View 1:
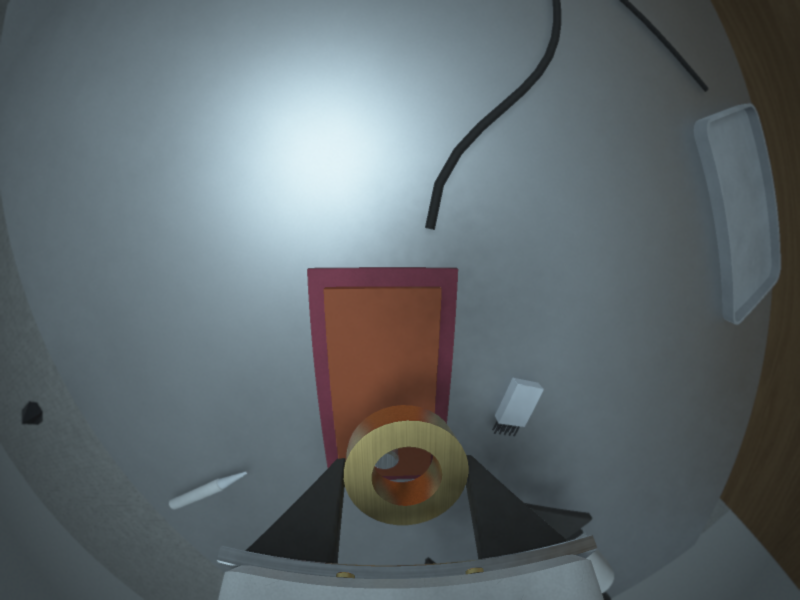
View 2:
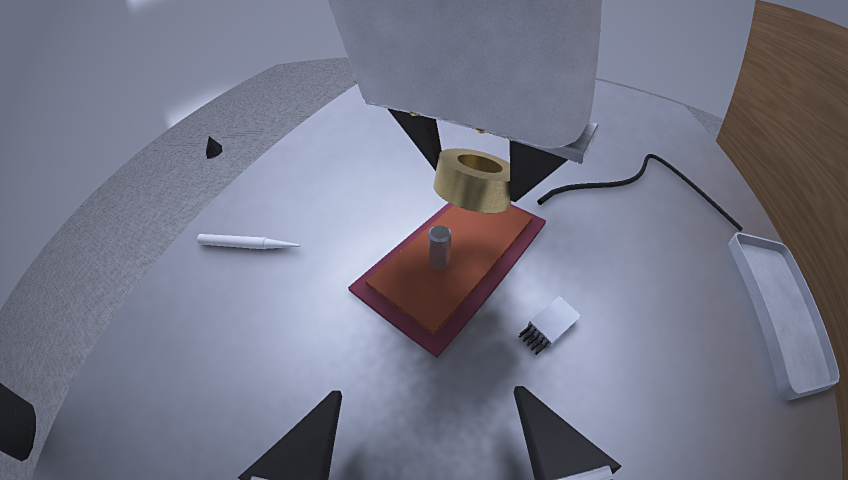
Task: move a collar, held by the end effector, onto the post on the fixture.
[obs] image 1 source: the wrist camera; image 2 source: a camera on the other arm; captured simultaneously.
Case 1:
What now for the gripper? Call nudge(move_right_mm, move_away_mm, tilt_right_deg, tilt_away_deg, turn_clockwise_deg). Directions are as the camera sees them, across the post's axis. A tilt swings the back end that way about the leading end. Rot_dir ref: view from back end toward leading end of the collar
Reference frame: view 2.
nudge(-17.7, -12.8, -11, -13, 0)
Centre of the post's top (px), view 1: [384, 461]
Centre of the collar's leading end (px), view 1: [402, 456]
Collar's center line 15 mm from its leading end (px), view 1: [406, 473]
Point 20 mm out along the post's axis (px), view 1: [385, 491]
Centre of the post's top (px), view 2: [439, 231]
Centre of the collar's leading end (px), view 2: [472, 193]
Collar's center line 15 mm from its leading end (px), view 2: [478, 168]
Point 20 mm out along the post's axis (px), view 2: [439, 204]
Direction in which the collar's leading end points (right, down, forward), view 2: [-0.17, 0.81, 0.56]
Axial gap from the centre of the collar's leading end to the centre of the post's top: 19 mm
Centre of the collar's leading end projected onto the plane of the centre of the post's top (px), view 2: [470, 217]
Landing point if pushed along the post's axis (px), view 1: [400, 428]
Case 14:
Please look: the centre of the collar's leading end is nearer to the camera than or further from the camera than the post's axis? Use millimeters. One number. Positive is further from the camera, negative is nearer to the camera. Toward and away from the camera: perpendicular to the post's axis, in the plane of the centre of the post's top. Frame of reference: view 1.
-20
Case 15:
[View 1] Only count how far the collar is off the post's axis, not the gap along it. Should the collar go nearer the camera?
No
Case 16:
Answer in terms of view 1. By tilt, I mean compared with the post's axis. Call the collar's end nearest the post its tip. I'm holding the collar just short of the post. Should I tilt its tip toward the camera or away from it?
Toward the camera.
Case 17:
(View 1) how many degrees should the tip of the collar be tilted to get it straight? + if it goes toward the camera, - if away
+16°
